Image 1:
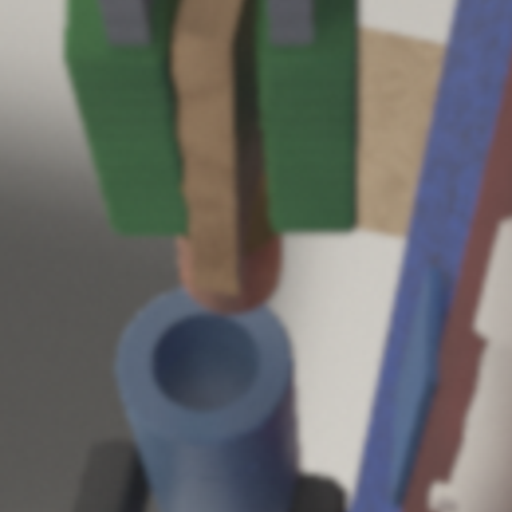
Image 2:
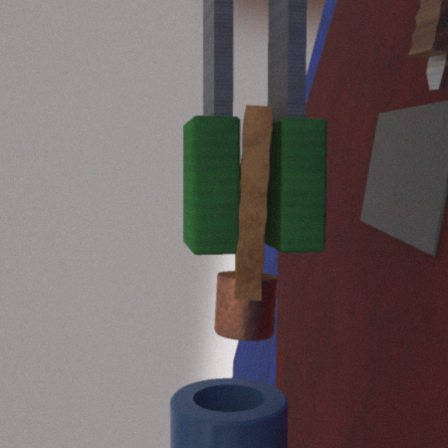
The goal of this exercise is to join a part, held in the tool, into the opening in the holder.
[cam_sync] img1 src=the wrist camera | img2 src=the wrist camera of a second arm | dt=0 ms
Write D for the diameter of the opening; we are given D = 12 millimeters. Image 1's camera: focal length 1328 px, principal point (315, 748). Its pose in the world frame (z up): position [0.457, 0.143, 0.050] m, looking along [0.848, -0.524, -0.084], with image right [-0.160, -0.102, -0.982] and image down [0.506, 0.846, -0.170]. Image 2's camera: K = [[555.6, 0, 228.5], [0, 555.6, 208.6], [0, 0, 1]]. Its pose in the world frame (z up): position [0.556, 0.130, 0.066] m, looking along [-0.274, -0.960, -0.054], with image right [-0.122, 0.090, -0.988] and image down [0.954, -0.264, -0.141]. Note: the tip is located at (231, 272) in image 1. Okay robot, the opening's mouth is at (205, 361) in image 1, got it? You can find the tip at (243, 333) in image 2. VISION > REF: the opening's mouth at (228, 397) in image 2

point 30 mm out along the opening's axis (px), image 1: (170, 182)
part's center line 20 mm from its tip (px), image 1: (227, 139)
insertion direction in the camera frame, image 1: [0.02, 0.24, 0.97]
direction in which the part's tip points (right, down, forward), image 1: [-0.04, 0.25, 0.97]
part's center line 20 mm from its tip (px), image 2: (250, 220)
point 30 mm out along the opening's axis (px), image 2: (228, 218)
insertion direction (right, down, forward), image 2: [0.00, 1.00, 0.04]
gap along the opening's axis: 9 mm
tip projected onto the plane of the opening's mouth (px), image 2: (243, 385)
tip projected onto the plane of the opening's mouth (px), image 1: (238, 322)
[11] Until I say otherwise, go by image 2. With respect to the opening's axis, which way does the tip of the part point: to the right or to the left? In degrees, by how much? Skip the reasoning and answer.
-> 3° left
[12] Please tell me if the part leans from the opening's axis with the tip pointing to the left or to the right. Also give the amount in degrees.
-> 3° left
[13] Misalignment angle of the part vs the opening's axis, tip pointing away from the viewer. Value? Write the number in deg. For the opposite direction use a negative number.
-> -1
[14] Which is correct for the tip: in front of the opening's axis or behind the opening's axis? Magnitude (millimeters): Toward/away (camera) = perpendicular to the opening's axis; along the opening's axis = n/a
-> 5 mm behind
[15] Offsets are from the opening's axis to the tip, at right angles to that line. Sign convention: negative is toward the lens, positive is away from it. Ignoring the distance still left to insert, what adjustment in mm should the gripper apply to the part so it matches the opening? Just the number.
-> -5
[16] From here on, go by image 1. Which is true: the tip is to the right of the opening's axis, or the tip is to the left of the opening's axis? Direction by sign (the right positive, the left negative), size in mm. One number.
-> +4
